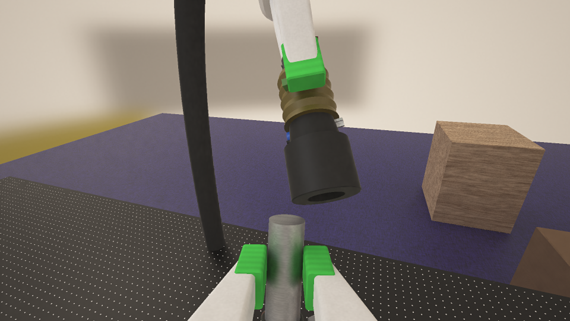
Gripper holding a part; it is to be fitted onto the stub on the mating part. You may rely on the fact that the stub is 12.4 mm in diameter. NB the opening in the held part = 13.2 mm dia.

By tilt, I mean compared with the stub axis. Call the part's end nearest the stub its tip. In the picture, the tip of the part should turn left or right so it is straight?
left

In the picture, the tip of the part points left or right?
right

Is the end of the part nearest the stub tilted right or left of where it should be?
right

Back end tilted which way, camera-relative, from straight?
Away from the camera.

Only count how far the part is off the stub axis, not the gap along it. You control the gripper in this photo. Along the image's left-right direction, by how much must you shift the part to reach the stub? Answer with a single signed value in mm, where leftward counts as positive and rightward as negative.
+13.0 mm

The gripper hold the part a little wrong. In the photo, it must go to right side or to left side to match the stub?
Left side

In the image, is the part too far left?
No

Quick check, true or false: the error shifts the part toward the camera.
False
